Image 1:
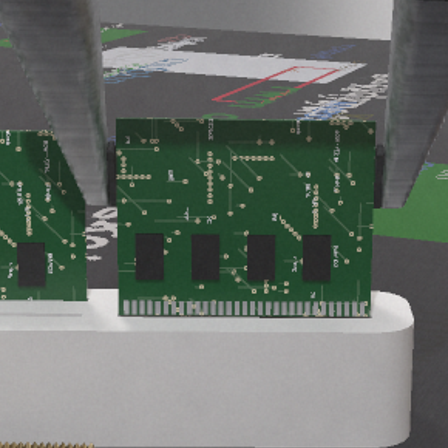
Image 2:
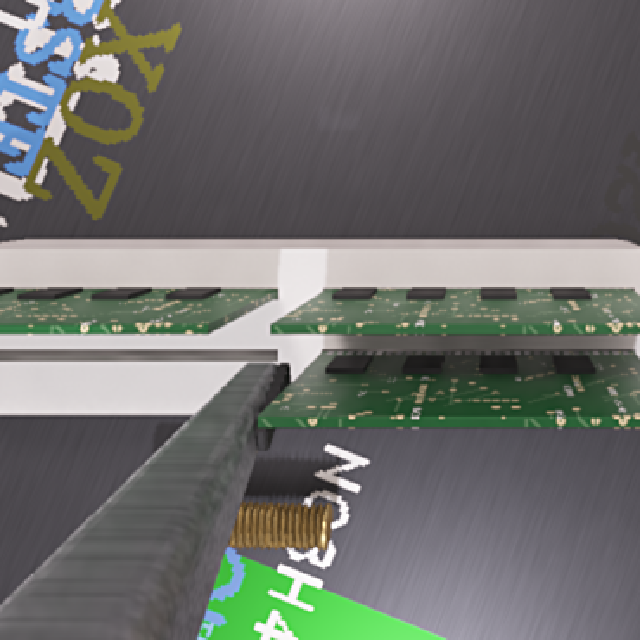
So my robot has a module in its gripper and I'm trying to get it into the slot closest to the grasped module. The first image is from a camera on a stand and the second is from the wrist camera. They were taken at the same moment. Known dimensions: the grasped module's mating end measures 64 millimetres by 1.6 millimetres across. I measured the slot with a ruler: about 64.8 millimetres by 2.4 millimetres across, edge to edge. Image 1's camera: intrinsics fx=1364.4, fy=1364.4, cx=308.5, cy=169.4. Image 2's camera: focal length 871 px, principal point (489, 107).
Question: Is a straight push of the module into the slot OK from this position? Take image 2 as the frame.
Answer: Yes. It's lined up and straight, so guide it straight in.
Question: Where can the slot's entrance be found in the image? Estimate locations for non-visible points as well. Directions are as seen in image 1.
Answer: (245, 316)
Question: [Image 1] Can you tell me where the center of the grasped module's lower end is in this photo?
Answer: (244, 315)
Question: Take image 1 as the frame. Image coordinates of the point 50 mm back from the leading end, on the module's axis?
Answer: (246, 123)
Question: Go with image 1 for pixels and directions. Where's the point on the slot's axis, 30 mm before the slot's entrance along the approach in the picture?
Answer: (245, 202)
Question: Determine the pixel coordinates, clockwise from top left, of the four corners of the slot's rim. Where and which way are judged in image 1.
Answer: (119, 313), (369, 315), (370, 318), (118, 316)
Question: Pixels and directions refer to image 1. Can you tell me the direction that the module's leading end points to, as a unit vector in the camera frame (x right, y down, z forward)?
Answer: [-0.02, 0.97, 0.23]
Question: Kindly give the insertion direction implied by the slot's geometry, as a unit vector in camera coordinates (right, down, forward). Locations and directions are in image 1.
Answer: [-0.02, 0.97, 0.22]
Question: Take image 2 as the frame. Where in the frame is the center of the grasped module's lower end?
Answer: (478, 354)
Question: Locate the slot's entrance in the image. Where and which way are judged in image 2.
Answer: (478, 355)
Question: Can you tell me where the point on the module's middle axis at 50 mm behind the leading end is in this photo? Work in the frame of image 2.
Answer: (474, 420)
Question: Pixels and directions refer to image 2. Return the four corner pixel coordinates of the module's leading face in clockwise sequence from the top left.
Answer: (328, 350), (628, 350), (628, 358), (328, 358)
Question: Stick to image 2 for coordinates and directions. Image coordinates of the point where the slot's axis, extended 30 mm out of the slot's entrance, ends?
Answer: (476, 389)
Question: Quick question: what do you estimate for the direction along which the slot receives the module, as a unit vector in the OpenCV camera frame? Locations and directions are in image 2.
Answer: [0.00, 0.09, 1.00]
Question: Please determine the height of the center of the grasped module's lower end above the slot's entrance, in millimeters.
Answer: 0.2 mm
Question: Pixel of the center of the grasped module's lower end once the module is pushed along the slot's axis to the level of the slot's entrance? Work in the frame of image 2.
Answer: (478, 354)
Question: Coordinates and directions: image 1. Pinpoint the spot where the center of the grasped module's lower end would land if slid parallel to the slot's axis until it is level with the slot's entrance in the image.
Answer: (244, 315)
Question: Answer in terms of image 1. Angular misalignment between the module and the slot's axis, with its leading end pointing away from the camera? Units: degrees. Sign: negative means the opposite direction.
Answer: 0.2
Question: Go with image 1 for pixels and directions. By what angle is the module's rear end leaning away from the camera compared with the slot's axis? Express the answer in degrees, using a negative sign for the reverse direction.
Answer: -0.2
